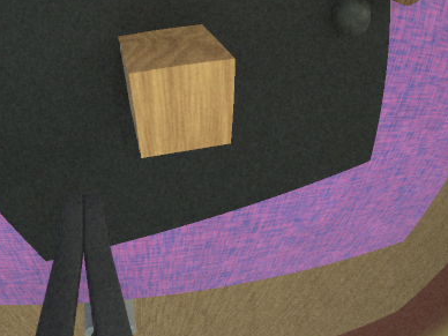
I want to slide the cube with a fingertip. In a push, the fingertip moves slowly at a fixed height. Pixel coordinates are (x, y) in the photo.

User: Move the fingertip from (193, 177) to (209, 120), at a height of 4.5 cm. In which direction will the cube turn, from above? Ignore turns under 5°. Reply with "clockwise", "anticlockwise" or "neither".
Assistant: anticlockwise
